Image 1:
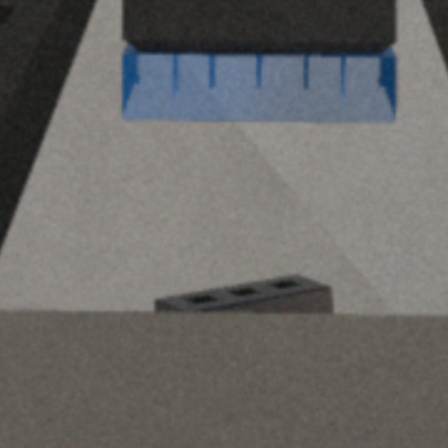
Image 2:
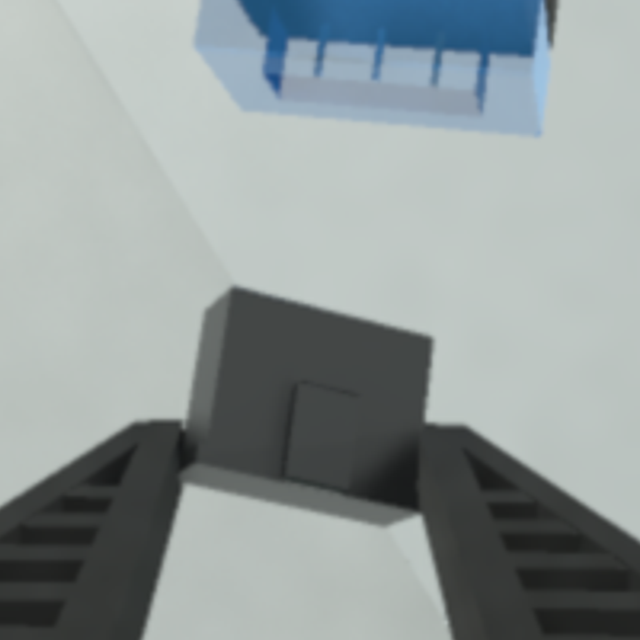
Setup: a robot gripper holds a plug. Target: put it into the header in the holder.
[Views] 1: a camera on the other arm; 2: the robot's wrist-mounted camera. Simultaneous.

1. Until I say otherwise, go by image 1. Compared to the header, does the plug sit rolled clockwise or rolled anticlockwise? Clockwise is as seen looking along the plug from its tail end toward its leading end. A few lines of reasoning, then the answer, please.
Across its leading end, its midline runs from (169, 305) to (314, 279)
Matched to the header, that would run from (161, 294) to (327, 289)
So it's rolled about 30° clockwise
Answer: Clockwise

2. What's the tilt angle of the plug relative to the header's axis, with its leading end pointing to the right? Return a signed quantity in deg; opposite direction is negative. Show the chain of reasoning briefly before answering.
Leading end at (244, 292)
10 mm back along its center line: (246, 376)
If it were straight, that would be at (243, 370)
The difference has a component of 3.5 px to the right
At about 7.96 px/mm, that's 3.5 / 7.96 = 0.4 mm
Its tail end leans asin(0.4 / 10) = 2° that way, so its leading end points to the left
Answer: -2

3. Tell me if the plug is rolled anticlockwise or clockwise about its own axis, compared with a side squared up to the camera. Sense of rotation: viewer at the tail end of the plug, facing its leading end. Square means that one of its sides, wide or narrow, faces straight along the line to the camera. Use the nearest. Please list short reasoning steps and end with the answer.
Across its leading end, its midline runs from (169, 305) to (314, 279)
Square to the camera, that would run from (160, 295) to (327, 288)
So it's rolled about 29° clockwise
Answer: Clockwise

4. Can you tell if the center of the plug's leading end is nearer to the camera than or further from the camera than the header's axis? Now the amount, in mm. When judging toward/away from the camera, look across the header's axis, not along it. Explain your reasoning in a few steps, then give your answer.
Image 1: leading end at (244, 292), header at (258, 99)
Image 2: leading end at (318, 321), header at (372, 95)
Let g be the gap along the axis, d the offset away from image 1's camera, and s the offset to the right in image 1
s ≈ -1.7 mm
In image 1 it looks 23.5 mm out along the axis: 0.96 g - 0.27 d = 23.5
In image 2 it looks 22.4 mm out along the axis: 0.96 g + 0.28 d - 0.05 s = 22.4
Solving: g = 23.9 mm, d = -2.2 mm
Answer: 2.2 mm nearer

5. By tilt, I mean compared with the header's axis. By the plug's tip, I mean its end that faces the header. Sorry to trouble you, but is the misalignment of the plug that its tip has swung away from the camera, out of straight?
Yes

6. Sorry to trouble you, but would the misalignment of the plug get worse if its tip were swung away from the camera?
Yes

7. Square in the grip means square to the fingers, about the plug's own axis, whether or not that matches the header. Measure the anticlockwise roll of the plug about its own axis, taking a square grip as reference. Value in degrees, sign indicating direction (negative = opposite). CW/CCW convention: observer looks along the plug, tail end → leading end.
-21
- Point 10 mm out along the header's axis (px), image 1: (258, 177)
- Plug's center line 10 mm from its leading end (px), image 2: (305, 419)
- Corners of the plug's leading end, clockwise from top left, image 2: (204, 307), (231, 283), (434, 335), (398, 356)
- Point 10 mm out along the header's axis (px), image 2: (358, 191)
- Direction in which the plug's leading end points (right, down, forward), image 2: [0.14, -0.94, 0.32]
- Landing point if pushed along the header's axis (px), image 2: (353, 87)
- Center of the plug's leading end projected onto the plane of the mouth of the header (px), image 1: (245, 103)
